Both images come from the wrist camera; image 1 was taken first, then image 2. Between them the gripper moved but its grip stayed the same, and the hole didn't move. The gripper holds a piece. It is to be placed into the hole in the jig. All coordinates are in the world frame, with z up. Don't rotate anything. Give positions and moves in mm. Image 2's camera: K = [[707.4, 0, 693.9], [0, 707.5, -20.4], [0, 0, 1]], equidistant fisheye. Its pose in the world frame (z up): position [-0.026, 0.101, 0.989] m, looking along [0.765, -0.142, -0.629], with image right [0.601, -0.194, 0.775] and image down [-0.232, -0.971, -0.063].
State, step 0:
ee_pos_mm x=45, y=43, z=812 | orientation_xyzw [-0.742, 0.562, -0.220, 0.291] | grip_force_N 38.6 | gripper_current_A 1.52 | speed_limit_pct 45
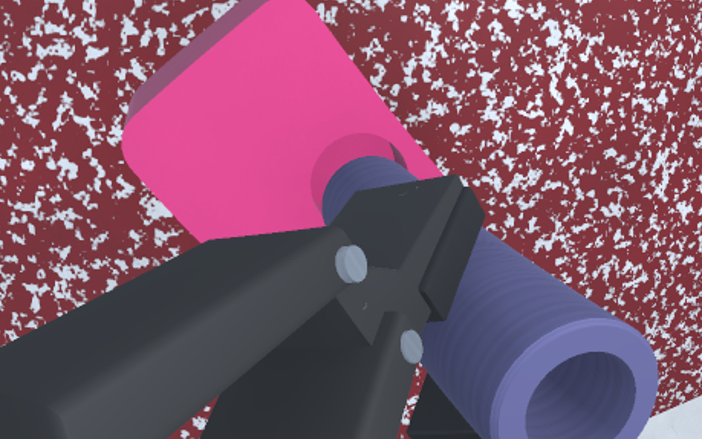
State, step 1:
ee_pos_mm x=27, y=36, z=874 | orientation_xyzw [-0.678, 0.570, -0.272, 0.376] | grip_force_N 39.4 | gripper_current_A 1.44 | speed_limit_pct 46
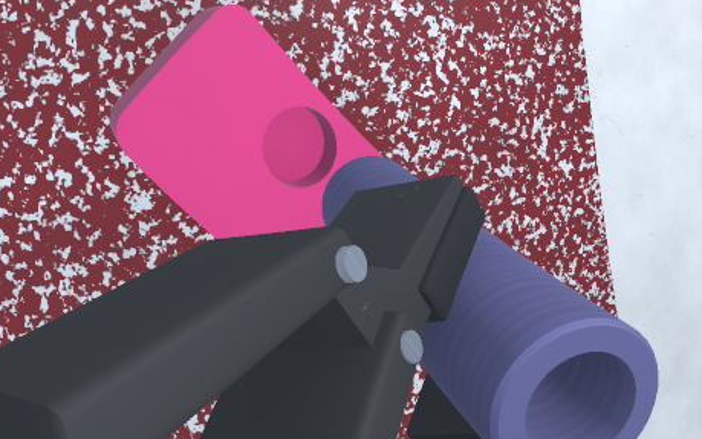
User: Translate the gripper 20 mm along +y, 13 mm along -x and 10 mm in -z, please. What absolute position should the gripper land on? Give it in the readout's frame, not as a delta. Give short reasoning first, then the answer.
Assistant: Now at x=27, y=36, z=874
Move by x=-13, y=20, z=-10
x: 27 - 13 = 14
y: 36 + 20 = 56
z: 874 - 10 = 864
Answer: x=14, y=56, z=864
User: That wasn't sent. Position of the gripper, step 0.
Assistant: x=45, y=43, z=812
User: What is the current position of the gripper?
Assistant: x=27, y=36, z=874
